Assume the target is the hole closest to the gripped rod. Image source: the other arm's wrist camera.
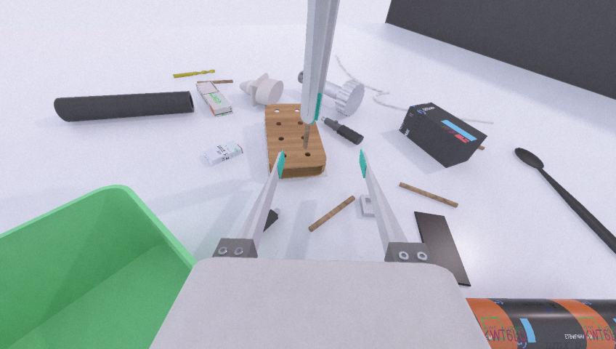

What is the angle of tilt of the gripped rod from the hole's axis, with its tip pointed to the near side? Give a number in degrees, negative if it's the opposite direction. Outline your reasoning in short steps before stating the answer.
Tip at x=304, y=147
20 mm back along its center line: x=306, y=132
If it were straight, that would be at x=306, y=132
The difference has a component of 0.2 px to the near side
At about 0.7 px/mm, that's 0.2 / 0.7 = 0.3 mm
Its tail end leans asin(0.3 / 20) = 1° that way, so its tip points to the far side
Answer: -1
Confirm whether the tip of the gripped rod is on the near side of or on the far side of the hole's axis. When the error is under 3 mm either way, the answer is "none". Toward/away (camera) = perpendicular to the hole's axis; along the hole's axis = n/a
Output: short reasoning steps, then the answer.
Tip at x=304, y=147, hole at x=307, y=154
Gap along the axis ≈ 8.4 mm
Pushed straight in, it lands at x=304, y=153
Its miss has a component of 0.4 px to the far side
Scale that way ≈ 0.69 px/mm
Offset = 0.4 / 0.69 = 0.6 mm
Answer: none
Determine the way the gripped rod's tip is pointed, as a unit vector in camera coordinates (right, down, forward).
[-0.10, 0.61, 0.79]
